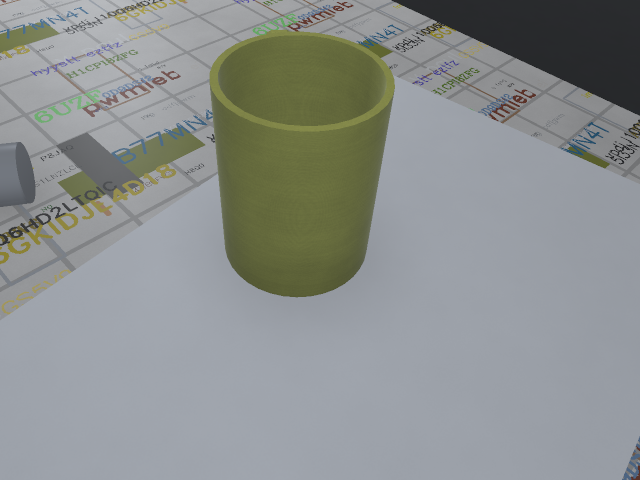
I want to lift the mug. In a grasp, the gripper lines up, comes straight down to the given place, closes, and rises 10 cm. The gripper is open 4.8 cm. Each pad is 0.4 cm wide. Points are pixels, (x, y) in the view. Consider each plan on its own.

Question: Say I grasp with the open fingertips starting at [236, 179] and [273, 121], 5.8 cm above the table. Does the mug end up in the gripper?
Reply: No

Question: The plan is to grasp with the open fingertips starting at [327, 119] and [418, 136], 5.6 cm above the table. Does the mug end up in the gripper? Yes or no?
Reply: No
